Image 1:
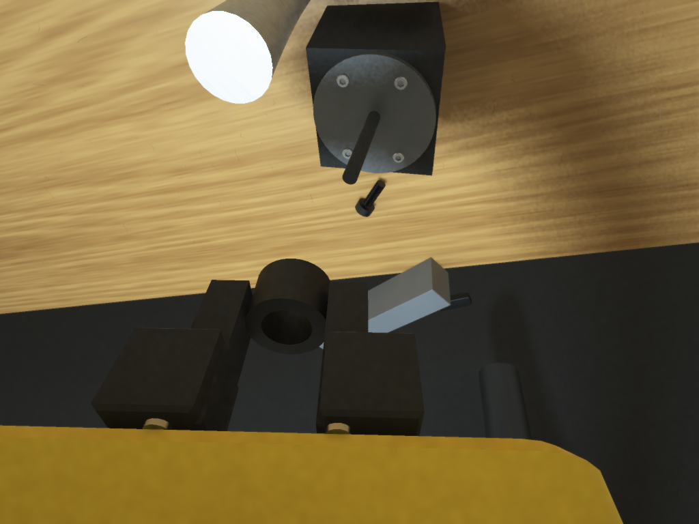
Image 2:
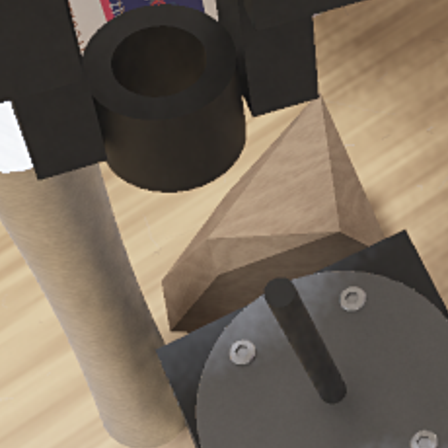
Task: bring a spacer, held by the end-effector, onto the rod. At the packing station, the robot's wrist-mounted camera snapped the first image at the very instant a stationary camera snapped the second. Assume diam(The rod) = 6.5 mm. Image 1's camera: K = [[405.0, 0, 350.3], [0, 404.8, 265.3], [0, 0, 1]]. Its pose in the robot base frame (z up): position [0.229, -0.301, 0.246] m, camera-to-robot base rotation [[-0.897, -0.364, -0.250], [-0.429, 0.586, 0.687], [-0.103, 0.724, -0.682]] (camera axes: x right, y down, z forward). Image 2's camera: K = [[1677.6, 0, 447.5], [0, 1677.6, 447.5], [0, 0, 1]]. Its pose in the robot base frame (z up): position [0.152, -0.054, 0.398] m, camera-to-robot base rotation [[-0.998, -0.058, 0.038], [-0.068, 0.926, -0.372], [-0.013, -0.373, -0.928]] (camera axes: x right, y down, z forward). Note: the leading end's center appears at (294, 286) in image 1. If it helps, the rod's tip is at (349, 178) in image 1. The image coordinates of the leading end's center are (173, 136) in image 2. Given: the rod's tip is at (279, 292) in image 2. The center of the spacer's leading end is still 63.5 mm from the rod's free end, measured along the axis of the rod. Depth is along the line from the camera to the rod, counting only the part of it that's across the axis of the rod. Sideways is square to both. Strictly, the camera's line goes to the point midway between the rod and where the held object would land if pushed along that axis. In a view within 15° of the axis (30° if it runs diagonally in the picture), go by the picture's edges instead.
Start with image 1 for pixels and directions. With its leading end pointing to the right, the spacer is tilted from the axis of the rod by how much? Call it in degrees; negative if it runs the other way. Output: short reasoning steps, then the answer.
Leading end at (294, 286)
10 mm back along its center line: (290, 309)
If it were straight, that would be at (284, 311)
The difference has a component of 4.8 px to the right
At about 3.31 px/mm, that's 4.8 / 3.31 = 1.5 mm
Its rear end leans asin(1.5 / 10) = 9° that way, so its leading end points to the left
Final answer: -9
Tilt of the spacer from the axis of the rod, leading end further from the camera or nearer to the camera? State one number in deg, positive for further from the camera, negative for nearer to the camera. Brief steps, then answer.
Leading end at (294, 286)
10 mm back along its center line: (290, 309)
If it were straight, that would be at (284, 311)
The difference has a component of 3.4 px nearer to the camera
At about 1.8 px/mm, that's 3.4 / 1.8 = 1.9 mm
Its rear end leans asin(1.9 / 10) = 11° that way, so its leading end points further from the camera
Final answer: 11
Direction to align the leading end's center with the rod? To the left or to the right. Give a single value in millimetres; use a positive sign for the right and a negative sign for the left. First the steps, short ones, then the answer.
Leading end at (294, 286), rod at (349, 178)
Gap along the axis ≈ 63.5 mm
Pushed straight on, it lands at (342, 175)
Its miss has a component of 7.8 px to the left
Scale that way ≈ 2.36 px/mm
Offset = 7.8 / 2.36 = 3.3 mm
Final answer: 3.3
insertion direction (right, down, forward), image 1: [0.23, -0.71, 0.66]
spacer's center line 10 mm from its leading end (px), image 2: (165, 94)
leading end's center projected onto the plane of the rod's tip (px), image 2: (263, 294)
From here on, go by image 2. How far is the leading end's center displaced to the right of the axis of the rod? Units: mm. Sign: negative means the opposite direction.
-3.1
